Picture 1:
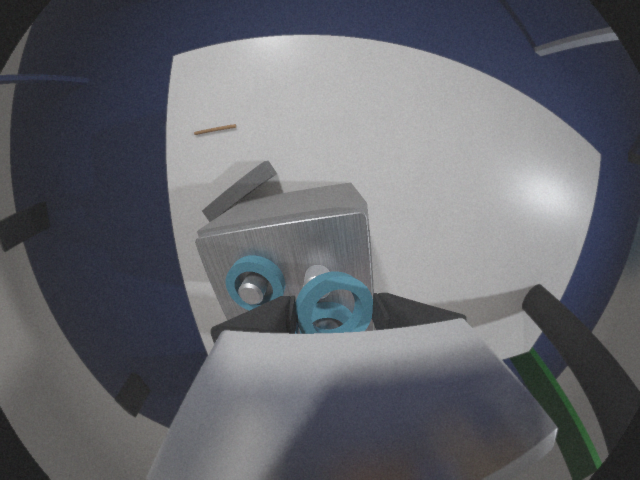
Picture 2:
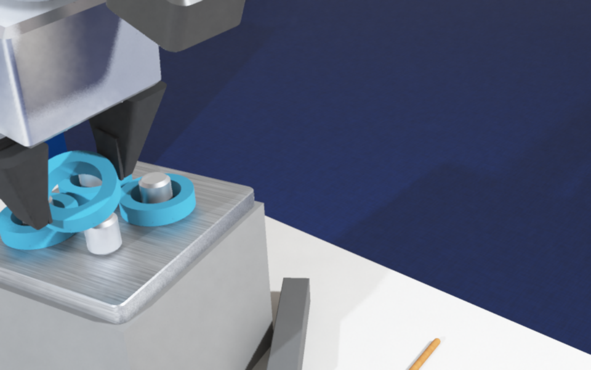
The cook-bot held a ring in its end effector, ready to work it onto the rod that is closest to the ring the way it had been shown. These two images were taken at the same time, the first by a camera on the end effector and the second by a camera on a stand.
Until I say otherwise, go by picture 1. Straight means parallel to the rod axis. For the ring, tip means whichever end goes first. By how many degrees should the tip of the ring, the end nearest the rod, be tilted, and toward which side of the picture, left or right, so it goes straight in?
18° to the right
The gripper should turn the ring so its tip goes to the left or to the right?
So the tip goes to the right.
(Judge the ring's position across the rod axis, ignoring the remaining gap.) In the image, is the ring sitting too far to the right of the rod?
Yes
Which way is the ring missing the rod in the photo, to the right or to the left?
It's missing it to the right.
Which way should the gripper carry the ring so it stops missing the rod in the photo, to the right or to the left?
It should carry it to the left.
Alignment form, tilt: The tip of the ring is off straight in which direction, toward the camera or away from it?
The tip is off straight by 16° away from the camera.
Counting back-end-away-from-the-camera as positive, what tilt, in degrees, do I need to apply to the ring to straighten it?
16 degrees
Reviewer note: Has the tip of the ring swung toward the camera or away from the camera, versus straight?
The tip has swung 16° away from the camera.
